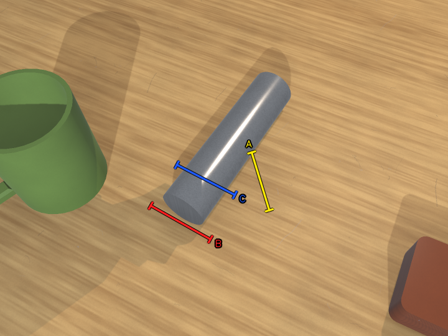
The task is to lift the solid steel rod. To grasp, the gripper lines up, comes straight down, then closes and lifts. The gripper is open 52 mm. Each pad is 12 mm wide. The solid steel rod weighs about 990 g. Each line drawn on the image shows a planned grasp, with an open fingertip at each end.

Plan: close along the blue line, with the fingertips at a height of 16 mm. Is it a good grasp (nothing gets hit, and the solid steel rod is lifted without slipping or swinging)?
No
